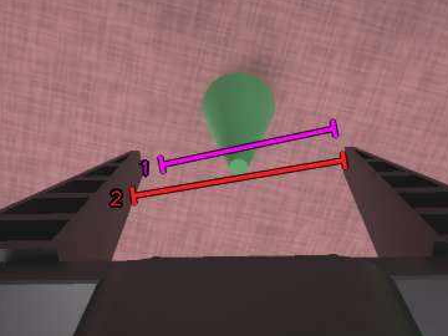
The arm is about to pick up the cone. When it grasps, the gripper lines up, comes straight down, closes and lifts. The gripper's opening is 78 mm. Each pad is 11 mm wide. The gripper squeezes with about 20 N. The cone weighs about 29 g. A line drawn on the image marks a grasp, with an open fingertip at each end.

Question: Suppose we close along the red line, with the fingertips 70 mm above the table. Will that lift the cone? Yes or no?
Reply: No
